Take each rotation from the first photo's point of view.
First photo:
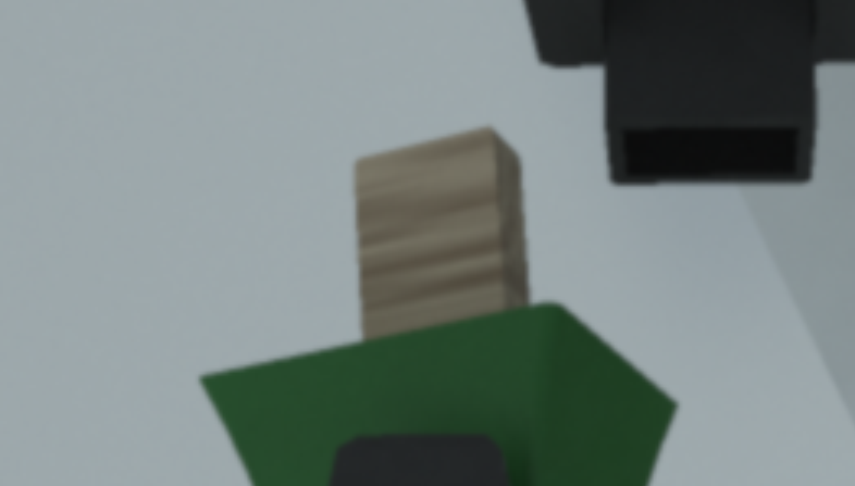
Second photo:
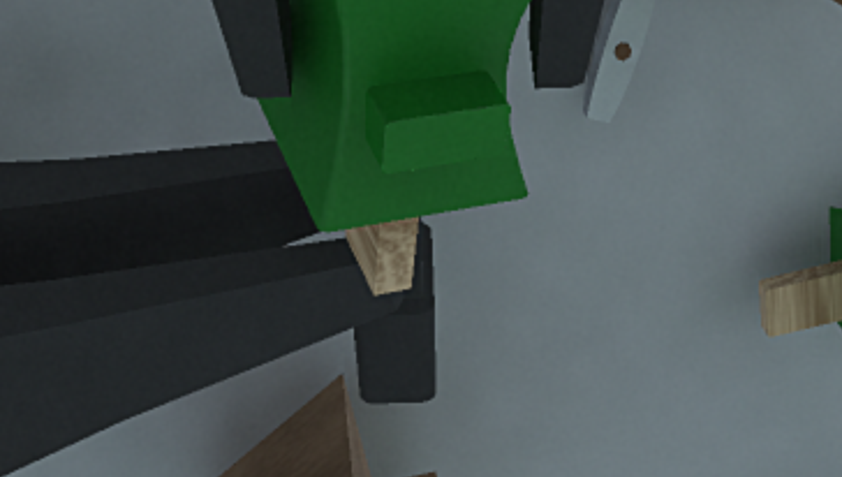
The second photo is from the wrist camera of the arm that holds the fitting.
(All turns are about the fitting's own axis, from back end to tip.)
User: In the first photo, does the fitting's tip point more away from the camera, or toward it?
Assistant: away

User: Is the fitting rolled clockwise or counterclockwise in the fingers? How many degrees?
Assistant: counterclockwise, 19°

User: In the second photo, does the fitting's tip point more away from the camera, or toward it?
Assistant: away
